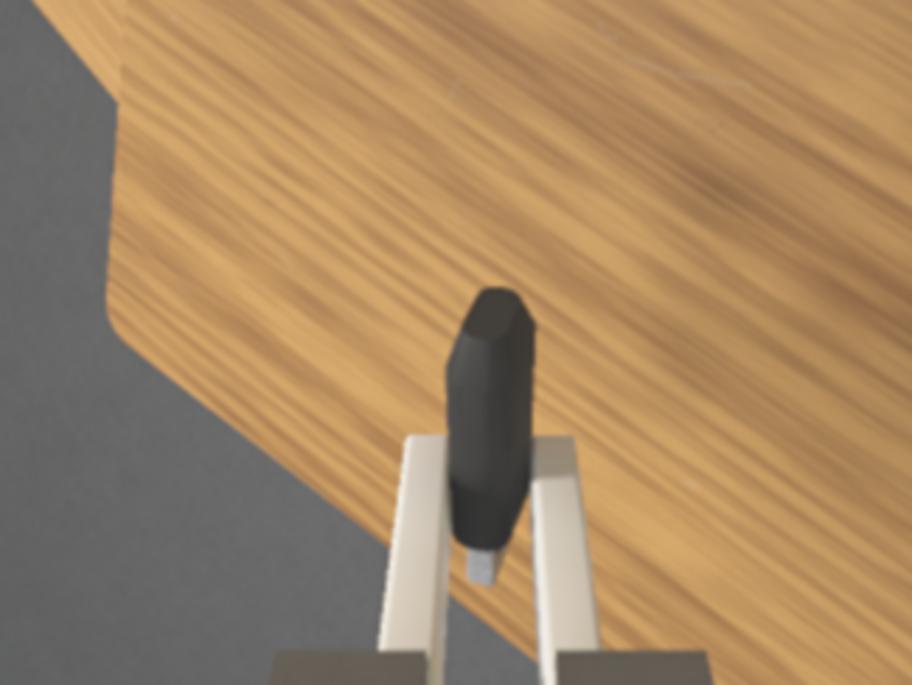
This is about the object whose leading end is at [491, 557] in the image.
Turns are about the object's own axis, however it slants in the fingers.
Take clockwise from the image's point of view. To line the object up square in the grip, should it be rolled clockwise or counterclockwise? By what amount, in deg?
counterclockwise, 18°
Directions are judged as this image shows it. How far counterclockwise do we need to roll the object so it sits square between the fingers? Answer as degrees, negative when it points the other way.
18
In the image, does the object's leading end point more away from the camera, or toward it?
away
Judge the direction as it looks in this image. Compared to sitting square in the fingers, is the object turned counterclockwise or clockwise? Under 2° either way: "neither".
clockwise
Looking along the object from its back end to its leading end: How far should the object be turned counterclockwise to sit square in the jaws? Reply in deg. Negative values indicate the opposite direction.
18
